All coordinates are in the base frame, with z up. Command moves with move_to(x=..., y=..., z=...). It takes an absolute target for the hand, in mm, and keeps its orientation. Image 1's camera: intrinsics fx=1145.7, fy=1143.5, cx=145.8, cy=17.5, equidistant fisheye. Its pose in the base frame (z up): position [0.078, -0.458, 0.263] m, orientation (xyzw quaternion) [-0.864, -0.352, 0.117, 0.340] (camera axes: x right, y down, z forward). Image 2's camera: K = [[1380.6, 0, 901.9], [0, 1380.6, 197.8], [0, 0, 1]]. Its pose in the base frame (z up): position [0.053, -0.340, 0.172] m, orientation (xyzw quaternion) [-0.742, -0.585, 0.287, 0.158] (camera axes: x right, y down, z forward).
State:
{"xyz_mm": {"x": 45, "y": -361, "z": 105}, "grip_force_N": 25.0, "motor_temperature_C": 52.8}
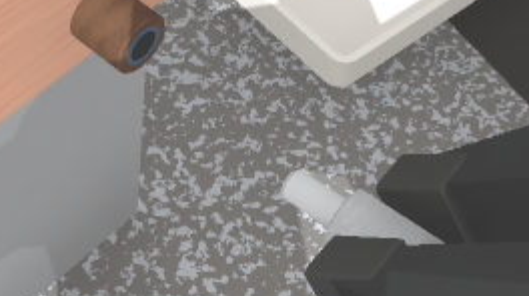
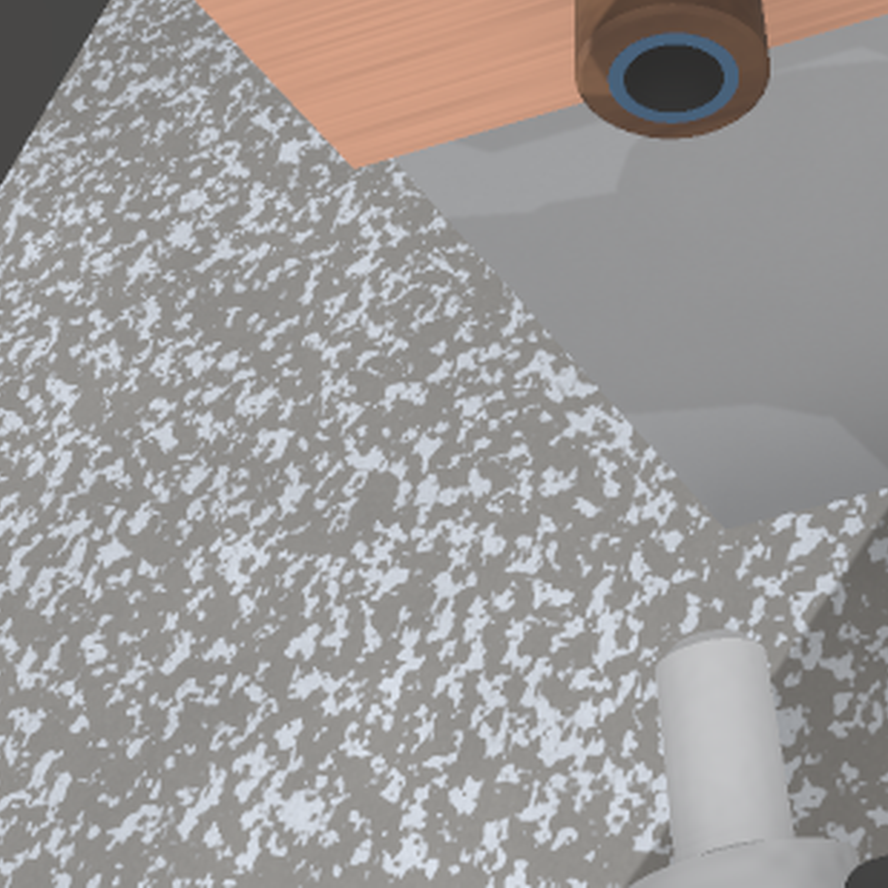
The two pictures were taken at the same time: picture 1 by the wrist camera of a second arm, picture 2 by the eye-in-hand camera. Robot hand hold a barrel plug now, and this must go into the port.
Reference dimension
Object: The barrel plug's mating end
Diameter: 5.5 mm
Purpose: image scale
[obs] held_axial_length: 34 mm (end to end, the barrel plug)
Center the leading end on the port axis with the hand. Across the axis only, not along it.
move_to(x=45, y=-359, z=109)
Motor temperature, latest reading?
52.8 C
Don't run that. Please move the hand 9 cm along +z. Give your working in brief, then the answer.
Now at {"x": 45, "y": -361, "z": 105}
Move by {"x": 0, "y": 0, "z": 90}
x: 45 + 0 = 45
y: -361 + 0 = -361
z: 105 + 90 = 195
Answer: move_to(x=45, y=-361, z=195)
